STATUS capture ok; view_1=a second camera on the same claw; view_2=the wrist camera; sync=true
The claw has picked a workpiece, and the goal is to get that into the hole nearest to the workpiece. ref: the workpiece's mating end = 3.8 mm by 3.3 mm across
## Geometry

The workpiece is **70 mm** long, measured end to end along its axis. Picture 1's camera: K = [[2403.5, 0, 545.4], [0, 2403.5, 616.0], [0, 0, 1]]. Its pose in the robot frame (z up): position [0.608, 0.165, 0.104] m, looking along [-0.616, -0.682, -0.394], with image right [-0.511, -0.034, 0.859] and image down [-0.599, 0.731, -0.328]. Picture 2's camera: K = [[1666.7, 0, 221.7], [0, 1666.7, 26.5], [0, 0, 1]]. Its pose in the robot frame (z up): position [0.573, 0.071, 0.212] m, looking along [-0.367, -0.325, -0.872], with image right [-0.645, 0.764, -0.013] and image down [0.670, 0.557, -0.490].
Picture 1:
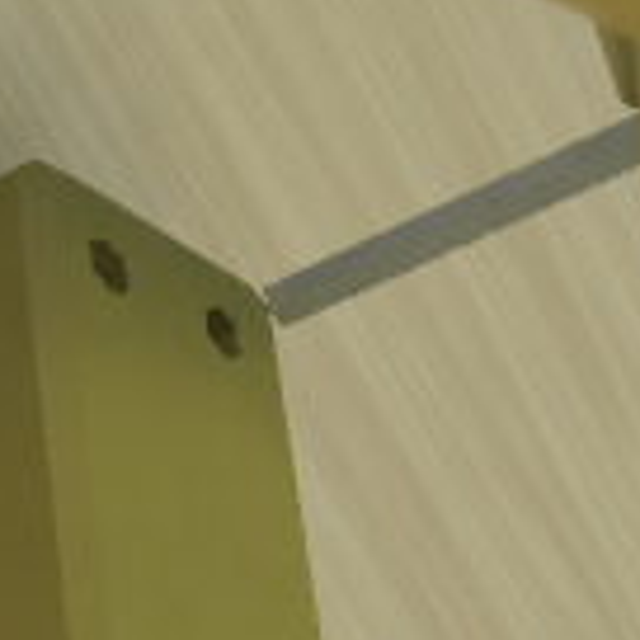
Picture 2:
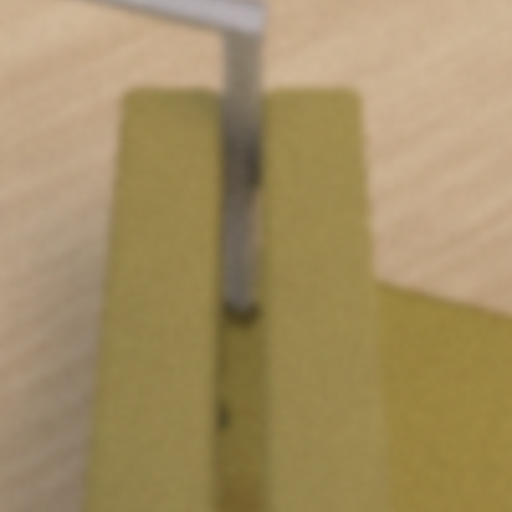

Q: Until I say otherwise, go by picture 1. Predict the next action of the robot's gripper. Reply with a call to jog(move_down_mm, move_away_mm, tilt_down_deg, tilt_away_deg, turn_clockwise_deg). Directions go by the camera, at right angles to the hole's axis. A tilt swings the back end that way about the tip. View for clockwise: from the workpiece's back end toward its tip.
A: jog(0.0, 0.0, 0, 0, 0)
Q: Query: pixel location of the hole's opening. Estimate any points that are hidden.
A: [223, 331]
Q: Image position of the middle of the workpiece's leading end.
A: [276, 306]
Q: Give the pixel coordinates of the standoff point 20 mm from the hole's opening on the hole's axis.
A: [445, 228]
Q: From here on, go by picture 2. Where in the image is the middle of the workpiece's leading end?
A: [241, 296]
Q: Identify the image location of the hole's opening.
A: [241, 310]
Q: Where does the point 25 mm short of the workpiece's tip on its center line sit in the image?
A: [241, 215]
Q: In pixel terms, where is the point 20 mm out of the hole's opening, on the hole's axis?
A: [240, 249]
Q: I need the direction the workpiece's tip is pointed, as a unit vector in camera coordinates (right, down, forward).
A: [0.01, 0.49, 0.87]
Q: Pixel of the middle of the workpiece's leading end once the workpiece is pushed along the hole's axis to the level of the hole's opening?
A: [241, 310]
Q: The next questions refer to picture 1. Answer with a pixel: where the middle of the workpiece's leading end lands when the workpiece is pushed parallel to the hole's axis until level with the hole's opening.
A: [223, 331]
